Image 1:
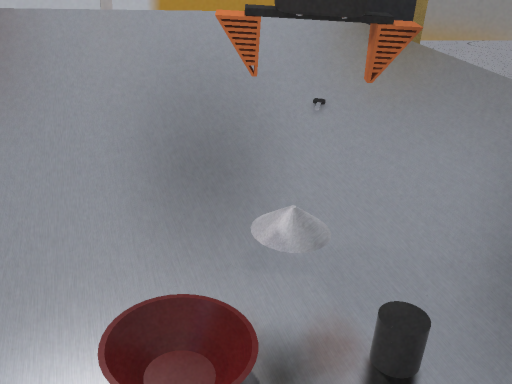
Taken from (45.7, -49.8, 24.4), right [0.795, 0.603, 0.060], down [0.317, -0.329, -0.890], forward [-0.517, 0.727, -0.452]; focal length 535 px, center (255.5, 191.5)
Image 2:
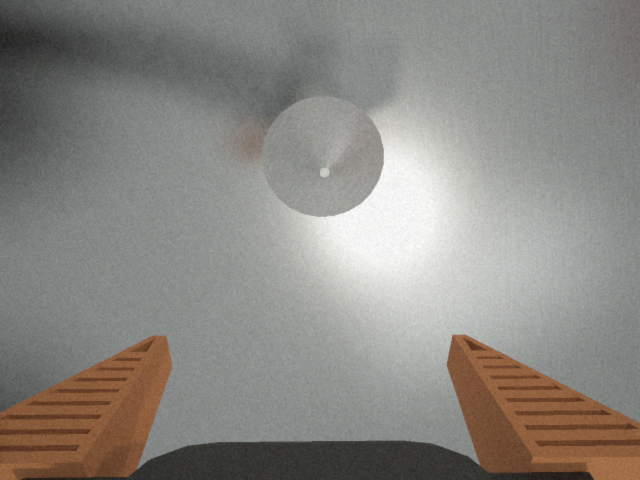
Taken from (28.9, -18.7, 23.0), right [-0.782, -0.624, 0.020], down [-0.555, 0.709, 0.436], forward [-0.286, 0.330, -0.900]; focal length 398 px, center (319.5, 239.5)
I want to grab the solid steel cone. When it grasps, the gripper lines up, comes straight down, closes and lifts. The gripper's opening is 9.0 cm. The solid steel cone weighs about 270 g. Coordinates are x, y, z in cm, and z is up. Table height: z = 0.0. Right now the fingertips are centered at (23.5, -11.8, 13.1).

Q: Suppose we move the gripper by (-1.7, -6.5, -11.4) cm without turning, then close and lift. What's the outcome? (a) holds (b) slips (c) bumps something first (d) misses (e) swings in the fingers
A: c

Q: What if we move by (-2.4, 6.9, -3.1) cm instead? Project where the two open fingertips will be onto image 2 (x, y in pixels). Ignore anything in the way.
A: (162, 420) and (356, 419)

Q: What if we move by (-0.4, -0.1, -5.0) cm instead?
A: (215, 274) and (421, 274)

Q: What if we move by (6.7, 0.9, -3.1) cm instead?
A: (13, 214) and (273, 215)

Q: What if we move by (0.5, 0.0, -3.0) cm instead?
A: (181, 291) and (416, 291)

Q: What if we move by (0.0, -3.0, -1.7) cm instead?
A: (230, 260) and (497, 261)

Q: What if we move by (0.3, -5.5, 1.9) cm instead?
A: (250, 252) and (635, 253)

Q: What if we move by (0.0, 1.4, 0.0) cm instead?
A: (148, 376) and (419, 375)

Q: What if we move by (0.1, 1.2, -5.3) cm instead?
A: (191, 284) and (391, 284)
